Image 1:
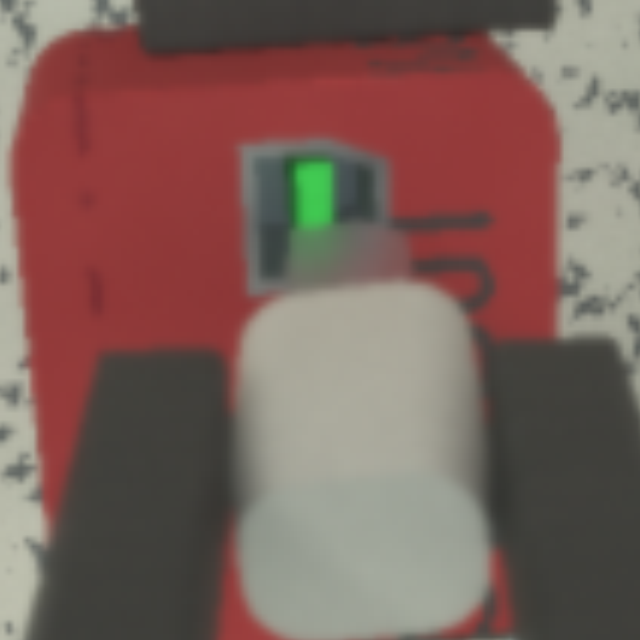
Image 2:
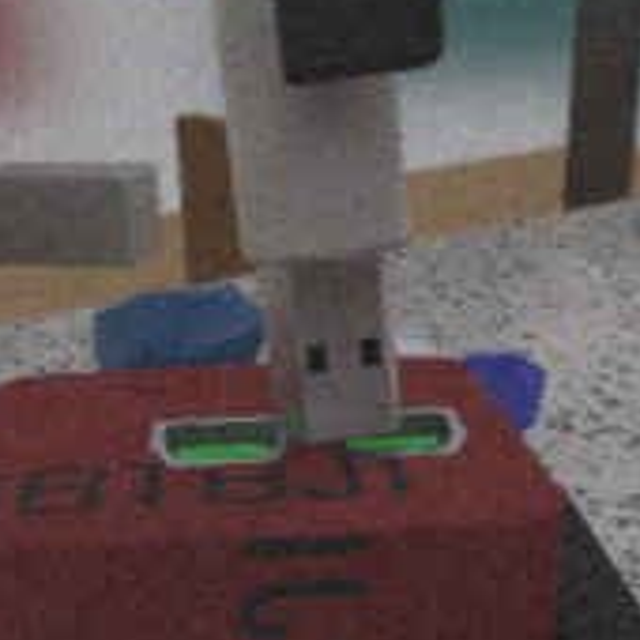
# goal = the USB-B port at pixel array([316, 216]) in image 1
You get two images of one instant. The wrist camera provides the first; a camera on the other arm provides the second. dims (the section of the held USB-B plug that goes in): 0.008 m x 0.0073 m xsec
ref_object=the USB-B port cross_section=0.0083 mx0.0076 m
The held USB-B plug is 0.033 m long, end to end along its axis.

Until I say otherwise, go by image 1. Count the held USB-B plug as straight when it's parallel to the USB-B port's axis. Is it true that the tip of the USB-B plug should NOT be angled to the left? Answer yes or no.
no

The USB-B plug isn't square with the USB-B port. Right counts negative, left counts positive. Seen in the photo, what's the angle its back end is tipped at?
7°

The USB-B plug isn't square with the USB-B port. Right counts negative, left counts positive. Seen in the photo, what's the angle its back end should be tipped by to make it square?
-7°

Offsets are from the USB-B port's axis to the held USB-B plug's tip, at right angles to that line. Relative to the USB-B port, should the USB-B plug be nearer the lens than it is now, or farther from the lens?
Nearer

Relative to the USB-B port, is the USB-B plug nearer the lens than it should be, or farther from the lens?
Farther

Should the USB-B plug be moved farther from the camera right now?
No

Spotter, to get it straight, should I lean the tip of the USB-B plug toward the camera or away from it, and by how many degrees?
Away from the camera, 3°

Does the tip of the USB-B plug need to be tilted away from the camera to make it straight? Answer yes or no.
yes

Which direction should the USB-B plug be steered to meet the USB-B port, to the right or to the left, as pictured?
It should be steered to the left.

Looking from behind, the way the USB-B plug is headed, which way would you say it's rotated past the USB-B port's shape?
Counterclockwise.

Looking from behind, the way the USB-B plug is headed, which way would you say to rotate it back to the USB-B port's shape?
Clockwise.

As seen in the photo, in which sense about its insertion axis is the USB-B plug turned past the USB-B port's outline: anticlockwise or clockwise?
anticlockwise
